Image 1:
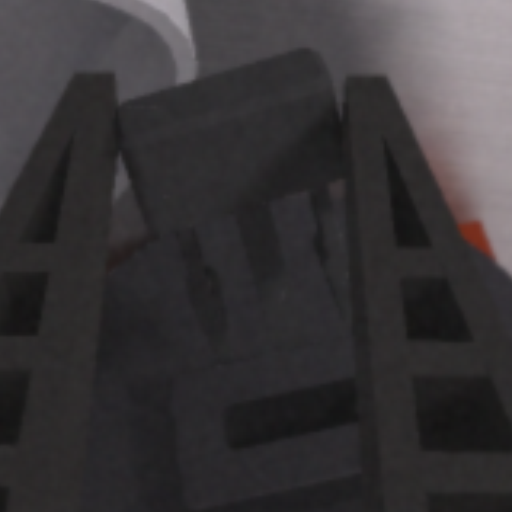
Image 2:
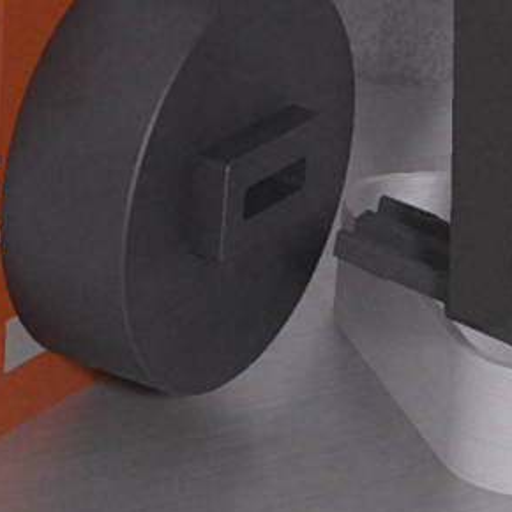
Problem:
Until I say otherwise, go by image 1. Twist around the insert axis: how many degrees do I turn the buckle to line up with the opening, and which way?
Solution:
4°, clockwise
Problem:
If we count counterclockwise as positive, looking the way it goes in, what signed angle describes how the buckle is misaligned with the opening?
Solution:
4°
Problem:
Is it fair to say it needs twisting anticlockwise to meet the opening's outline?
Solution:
No
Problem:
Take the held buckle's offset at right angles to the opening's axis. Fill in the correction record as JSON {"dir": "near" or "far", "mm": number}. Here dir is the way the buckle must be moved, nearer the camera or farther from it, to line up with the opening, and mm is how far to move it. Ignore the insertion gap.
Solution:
{"dir": "near", "mm": 2.2}
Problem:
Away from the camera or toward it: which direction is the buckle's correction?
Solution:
Toward the camera.
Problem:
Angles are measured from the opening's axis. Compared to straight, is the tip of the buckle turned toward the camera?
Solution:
Yes
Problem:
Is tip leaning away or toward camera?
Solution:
toward
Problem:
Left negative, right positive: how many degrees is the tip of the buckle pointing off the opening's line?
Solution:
3°
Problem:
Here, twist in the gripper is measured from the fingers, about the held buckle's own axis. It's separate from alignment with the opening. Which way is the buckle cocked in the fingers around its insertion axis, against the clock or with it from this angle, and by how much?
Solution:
Against the clock, 13°
